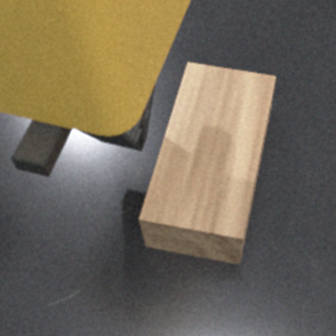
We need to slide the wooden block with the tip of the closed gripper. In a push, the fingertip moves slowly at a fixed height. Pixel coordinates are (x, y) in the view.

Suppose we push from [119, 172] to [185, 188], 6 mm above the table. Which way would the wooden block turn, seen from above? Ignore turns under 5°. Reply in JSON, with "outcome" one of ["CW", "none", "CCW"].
{"outcome": "CCW"}
